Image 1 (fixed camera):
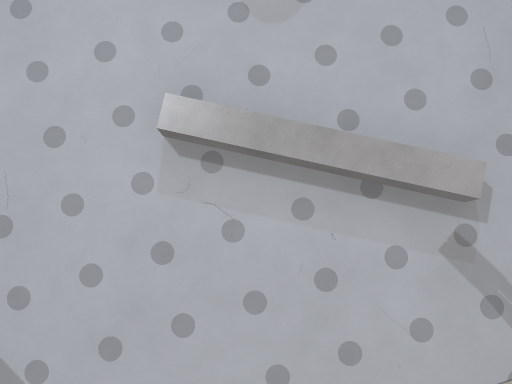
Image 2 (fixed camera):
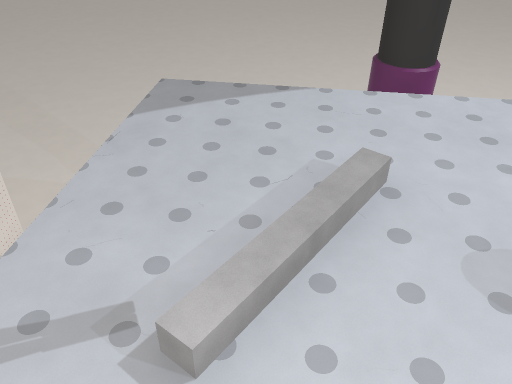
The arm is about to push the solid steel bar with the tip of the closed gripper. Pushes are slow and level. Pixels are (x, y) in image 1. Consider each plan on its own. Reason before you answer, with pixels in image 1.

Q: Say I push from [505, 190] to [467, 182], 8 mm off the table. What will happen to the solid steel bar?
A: Center of mass: [318, 148]
The line of the push goes through the center of mass.
That leaves almost no lever to turn it.
Answer: It slides along with almost no turn.

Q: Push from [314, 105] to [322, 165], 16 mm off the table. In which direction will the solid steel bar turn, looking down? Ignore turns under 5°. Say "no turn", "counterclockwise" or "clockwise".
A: Center of mass: [318, 148]
Looking along the push, its line passes 1 mm left of the center of mass.
That leaves almost no lever to turn it.
Answer: no turn

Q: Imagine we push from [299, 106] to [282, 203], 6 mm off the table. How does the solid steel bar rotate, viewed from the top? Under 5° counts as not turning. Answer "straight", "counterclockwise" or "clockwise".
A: Center of mass: [318, 148]
Looking along the push, its line passes 19 mm right of the center of mass.
Pushing on the right turns it counterclockwise.
Answer: counterclockwise

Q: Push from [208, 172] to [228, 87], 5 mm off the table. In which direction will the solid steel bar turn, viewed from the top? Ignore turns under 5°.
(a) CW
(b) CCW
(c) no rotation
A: Center of mass: [318, 148]
Looking along the push, its line passes 77 mm left of the center of mass.
Pushing on the left turns it clockwise.
Answer: a

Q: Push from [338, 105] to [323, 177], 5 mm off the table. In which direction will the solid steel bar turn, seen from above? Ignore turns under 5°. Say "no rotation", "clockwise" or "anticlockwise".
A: Center of mass: [318, 148]
Looking along the push, its line passes 9 mm left of the center of mass.
Pushing on the left turns it clockwise.
Answer: clockwise

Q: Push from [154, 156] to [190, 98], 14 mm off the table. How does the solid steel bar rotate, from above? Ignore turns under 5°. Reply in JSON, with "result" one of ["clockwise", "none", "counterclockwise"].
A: Center of mass: [318, 148]
Looking along the push, its line passes 102 mm left of the center of mass.
Pushing on the left turns it clockwise.
Answer: {"result": "clockwise"}

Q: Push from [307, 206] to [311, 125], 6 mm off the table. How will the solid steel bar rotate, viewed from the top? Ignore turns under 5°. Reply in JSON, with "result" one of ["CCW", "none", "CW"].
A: Center of mass: [318, 148]
Looking along the push, its line passes 5 mm left of the center of mass.
Pushing on the left turns it clockwise.
Answer: {"result": "CW"}
